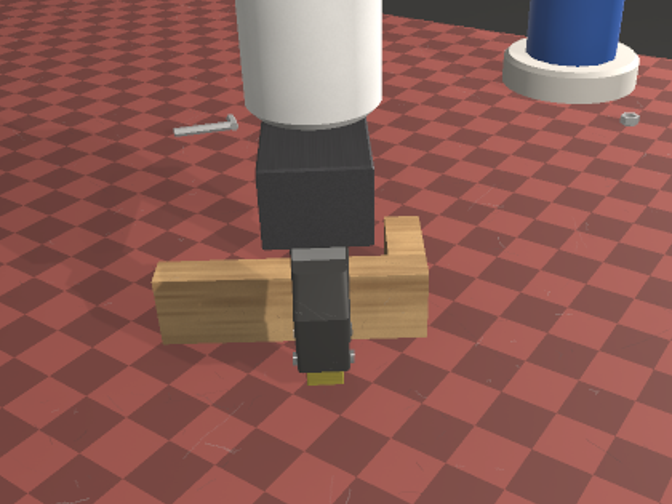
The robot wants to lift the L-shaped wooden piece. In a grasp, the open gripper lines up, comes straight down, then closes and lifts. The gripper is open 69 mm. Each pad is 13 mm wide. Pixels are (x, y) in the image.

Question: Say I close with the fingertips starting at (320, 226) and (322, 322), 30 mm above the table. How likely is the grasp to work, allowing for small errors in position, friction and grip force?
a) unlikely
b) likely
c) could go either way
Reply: c
